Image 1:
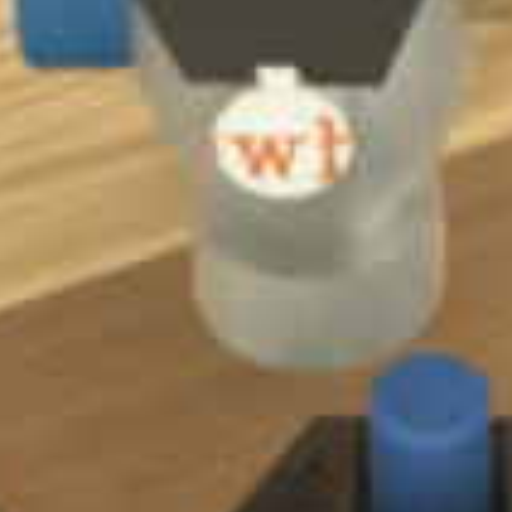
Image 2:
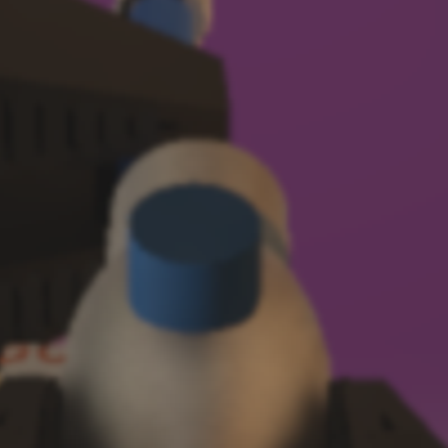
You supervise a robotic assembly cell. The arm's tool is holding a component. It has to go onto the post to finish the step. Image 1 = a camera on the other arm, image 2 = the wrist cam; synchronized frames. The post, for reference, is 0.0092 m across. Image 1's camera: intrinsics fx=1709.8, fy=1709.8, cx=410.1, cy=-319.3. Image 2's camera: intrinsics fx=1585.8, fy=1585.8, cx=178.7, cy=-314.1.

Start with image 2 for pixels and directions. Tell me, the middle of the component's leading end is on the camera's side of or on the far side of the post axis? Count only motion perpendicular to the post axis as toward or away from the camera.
camera's side
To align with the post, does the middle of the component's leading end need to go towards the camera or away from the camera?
away
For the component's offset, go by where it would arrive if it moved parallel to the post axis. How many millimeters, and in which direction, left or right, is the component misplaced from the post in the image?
5.5 mm, right
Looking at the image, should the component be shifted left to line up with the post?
Yes
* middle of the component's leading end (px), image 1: (320, 278)
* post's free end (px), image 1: (429, 392)
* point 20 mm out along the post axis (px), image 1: (427, 179)
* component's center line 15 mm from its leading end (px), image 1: (311, 121)
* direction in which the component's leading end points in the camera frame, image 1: [0.02, 0.91, 0.42]
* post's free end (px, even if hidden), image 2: (149, 245)
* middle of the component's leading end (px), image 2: (199, 213)
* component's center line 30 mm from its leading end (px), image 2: (194, 416)
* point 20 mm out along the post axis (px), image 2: (143, 370)
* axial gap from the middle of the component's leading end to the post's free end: 5.6 mm
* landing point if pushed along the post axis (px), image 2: (200, 182)
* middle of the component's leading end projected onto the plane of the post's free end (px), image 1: (323, 334)
